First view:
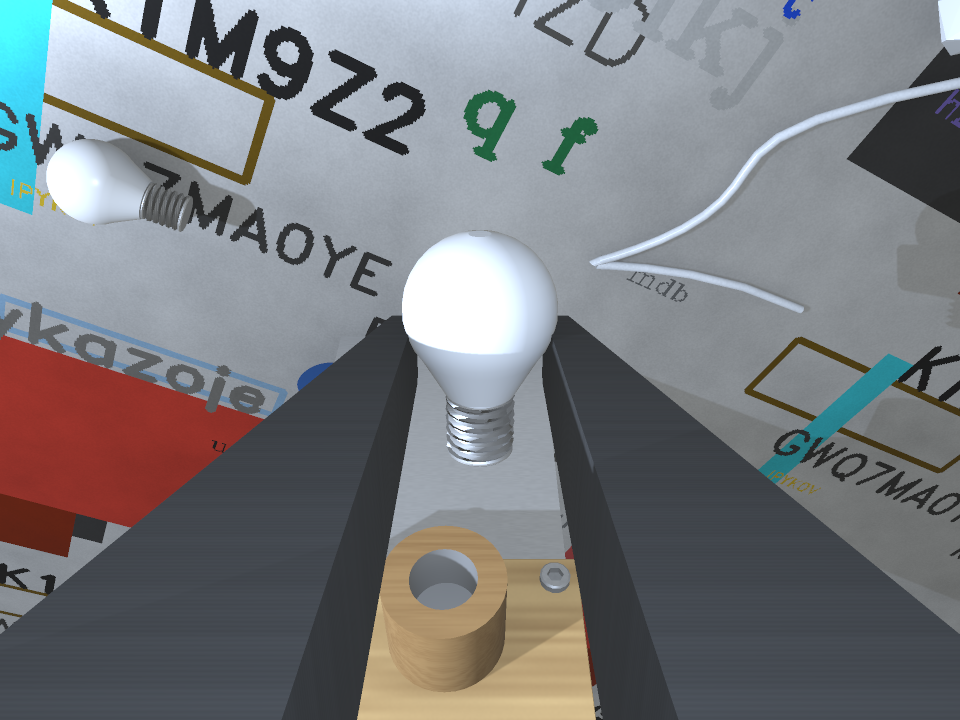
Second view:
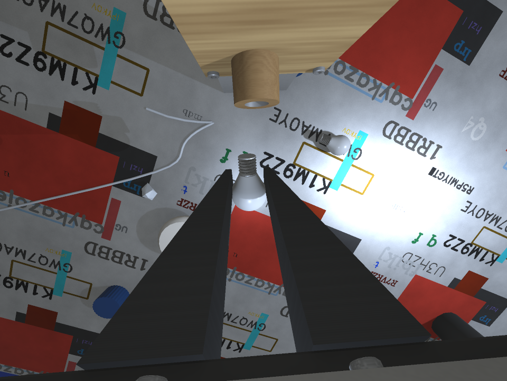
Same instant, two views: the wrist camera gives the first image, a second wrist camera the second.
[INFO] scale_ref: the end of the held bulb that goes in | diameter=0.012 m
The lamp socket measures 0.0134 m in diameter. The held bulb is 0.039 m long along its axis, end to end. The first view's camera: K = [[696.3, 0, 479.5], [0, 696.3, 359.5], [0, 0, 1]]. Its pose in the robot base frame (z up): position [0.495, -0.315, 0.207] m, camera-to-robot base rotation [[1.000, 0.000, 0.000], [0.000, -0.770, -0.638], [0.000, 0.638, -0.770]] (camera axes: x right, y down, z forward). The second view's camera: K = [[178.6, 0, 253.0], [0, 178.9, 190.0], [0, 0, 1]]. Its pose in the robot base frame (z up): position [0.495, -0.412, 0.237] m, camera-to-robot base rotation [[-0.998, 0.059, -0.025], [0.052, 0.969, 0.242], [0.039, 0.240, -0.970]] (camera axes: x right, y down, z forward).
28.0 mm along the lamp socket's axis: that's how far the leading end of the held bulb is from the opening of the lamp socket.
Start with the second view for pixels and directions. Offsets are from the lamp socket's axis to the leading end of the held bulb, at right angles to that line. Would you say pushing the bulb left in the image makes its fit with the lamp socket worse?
Yes
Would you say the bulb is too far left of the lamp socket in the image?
Yes
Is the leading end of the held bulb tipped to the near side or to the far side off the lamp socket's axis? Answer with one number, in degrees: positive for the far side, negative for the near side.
-13
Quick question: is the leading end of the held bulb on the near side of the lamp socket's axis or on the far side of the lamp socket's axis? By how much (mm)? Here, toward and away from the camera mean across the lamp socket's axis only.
far side, 7.8 mm
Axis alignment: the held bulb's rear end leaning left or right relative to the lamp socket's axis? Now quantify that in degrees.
0°
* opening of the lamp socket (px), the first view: [443, 578]
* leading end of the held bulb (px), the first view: [480, 448]
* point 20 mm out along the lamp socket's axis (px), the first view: [439, 513]
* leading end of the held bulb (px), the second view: [246, 155]
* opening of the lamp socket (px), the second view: [256, 104]
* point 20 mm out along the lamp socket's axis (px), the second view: [258, 141]
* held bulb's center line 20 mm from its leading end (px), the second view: [248, 184]
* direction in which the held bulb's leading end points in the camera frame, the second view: [-0.04, -0.89, -0.46]
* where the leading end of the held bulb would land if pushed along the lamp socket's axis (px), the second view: [244, 107]
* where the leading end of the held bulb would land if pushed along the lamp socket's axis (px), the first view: [480, 543]
